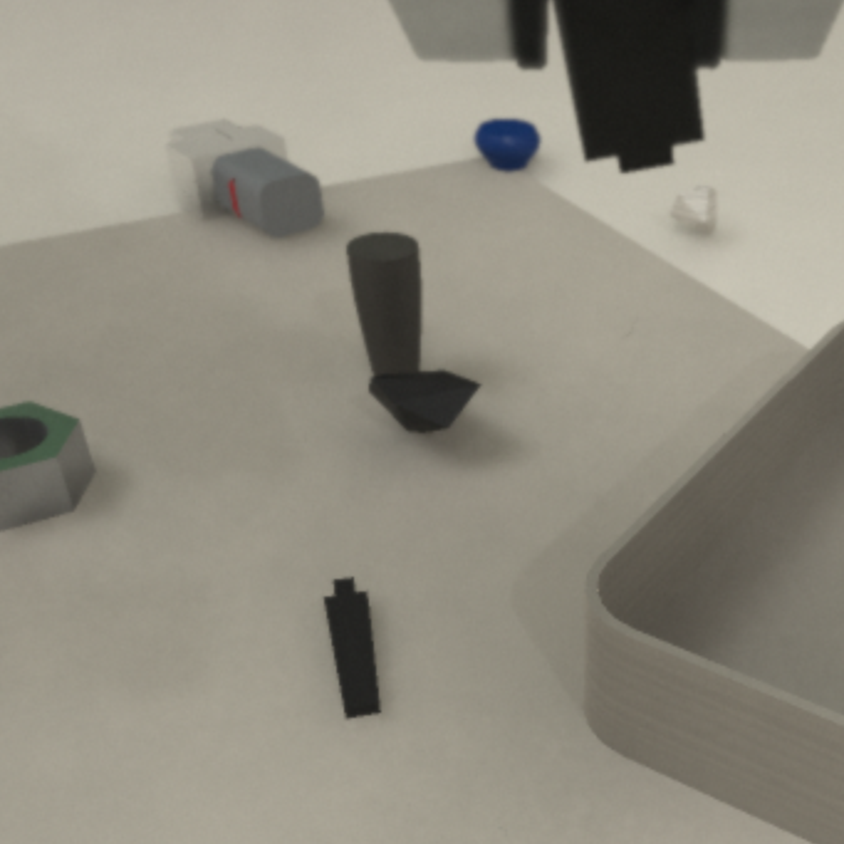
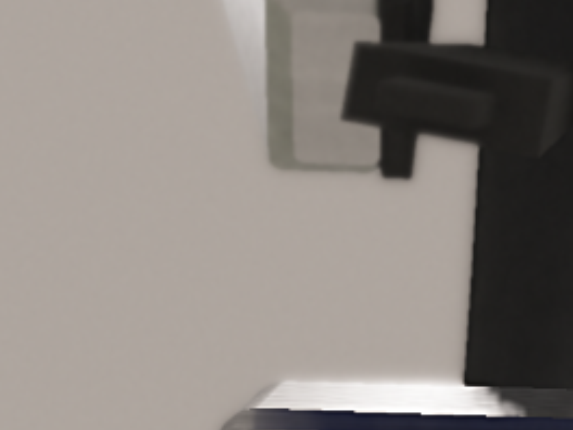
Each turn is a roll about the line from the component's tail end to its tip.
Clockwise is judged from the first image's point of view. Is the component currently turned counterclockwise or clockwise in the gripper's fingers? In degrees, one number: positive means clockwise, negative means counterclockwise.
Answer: -8
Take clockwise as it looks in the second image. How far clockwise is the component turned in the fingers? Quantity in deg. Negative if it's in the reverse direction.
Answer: 8
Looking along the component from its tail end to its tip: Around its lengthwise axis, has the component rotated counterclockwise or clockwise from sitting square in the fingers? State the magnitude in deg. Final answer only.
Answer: 8° counterclockwise
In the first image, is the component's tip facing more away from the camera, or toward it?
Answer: away
